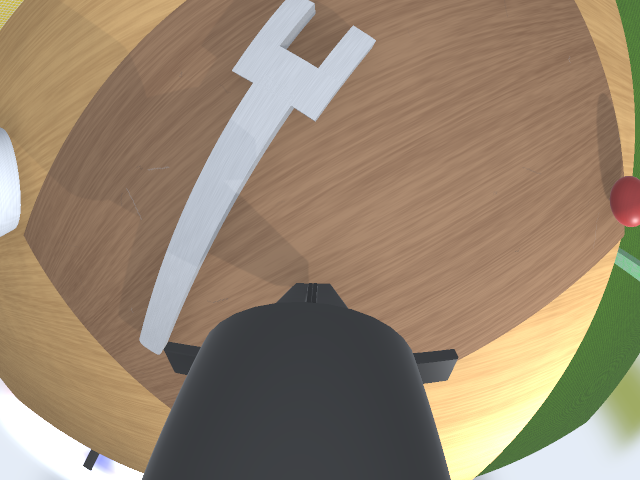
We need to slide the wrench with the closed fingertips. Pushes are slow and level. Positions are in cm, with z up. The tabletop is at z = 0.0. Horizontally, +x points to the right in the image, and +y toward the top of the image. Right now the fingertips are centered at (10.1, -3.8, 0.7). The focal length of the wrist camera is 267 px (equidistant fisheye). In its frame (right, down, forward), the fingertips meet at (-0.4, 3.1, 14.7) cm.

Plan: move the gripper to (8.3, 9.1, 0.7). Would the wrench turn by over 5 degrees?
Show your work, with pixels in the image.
The push goes from (313, 294) to (271, 45).
In the image, it goes mostly up.
The center of mass is at (208, 206).
The push's line passes right of the center of mass.
Pushing up, right of the center of mass, turns it counterclockwise.
Answer: Yes
